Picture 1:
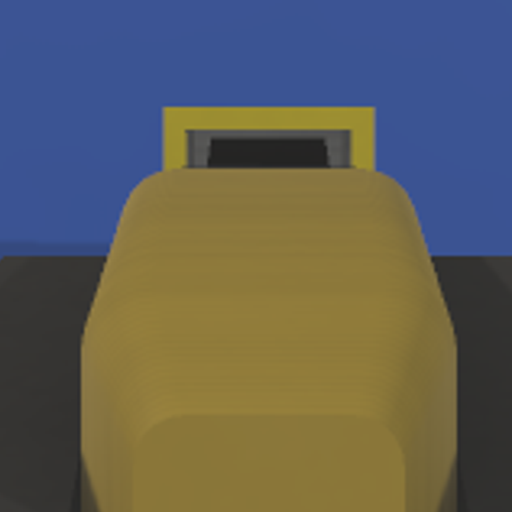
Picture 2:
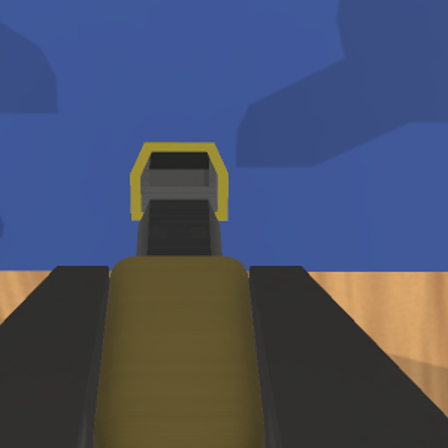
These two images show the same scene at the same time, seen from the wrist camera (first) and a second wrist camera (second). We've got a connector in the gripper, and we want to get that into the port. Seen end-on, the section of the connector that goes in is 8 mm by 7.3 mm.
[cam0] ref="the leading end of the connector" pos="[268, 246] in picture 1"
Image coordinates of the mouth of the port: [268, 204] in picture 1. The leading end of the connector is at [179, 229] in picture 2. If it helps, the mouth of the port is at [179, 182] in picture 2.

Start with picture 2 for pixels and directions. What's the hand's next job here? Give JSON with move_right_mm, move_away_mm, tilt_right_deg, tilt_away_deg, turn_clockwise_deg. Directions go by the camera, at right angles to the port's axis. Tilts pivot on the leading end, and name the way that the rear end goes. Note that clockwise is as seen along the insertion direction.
{"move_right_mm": 0.0, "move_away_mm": 0.0, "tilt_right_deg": 0, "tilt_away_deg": 0, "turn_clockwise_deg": 0}
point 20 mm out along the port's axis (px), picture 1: [269, 314]
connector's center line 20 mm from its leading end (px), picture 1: [268, 384]
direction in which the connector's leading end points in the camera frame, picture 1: [0.00, -0.03, 1.00]
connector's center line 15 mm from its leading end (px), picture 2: [179, 334]
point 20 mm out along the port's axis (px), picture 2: [178, 306]
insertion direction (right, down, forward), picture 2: [0.00, -0.42, 0.91]
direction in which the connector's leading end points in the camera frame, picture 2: [0.00, -0.41, 0.91]
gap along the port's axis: 8.6 mm
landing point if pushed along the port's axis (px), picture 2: [179, 182]
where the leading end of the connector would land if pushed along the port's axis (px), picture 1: [268, 204]
